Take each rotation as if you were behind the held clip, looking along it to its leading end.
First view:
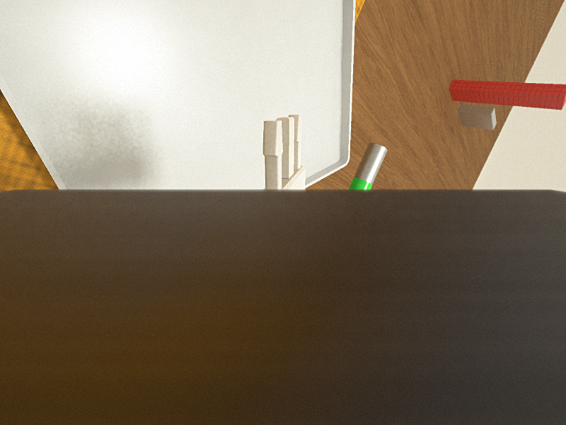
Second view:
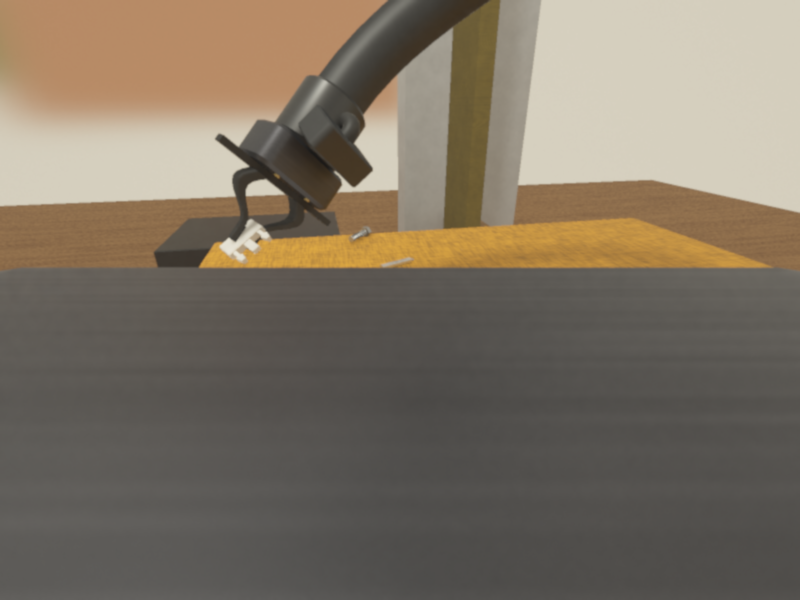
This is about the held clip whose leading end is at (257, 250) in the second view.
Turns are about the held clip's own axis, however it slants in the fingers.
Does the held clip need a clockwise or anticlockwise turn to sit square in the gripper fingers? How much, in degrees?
15° clockwise
